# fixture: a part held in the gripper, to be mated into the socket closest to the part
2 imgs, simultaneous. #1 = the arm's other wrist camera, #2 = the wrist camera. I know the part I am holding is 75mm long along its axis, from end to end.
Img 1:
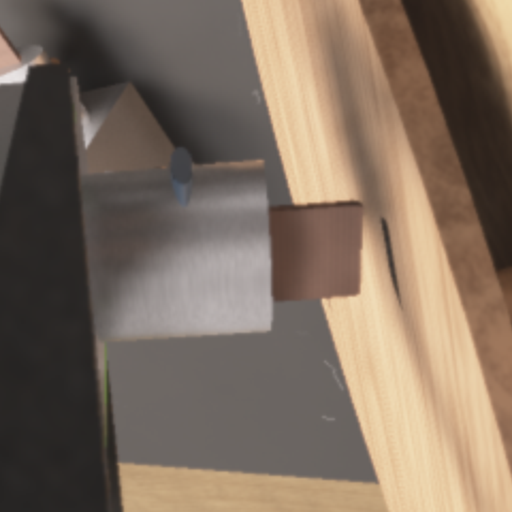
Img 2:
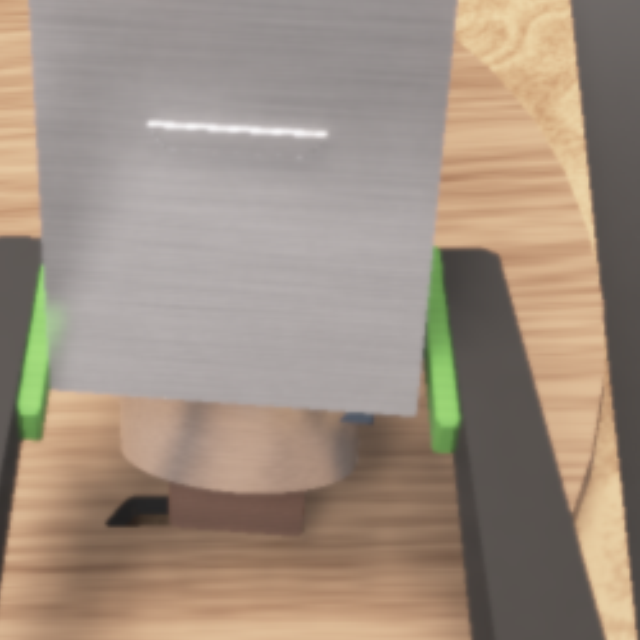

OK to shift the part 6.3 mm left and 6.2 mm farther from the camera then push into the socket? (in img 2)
Not yet. Swing the part's tail end 11 deg left and 5 deg closer to the camera, pivoting on its tip. Then make that move, and push it straight in.
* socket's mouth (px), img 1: (390, 258)
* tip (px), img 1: (359, 242)
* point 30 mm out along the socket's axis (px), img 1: (139, 327)
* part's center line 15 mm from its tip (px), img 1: (222, 251)
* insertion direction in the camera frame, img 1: [0.96, -0.28, -0.10]
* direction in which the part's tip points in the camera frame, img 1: [0.99, -0.08, -0.10]
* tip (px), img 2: (237, 520)
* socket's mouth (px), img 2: (172, 510)
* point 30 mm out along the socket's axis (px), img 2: (119, 330)
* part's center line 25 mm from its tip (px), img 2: (241, 344)
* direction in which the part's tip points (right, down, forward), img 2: [-0.01, 0.79, 0.61]
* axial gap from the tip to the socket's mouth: 3.7 mm
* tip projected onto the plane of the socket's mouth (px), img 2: (242, 540)
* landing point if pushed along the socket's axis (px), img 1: (392, 232)
